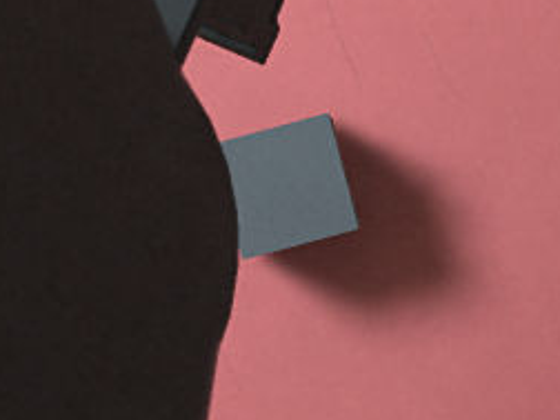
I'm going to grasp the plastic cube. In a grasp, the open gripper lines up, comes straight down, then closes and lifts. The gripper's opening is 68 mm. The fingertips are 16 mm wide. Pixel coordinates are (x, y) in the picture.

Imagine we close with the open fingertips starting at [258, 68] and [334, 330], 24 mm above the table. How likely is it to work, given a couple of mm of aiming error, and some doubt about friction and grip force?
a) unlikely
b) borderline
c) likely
c
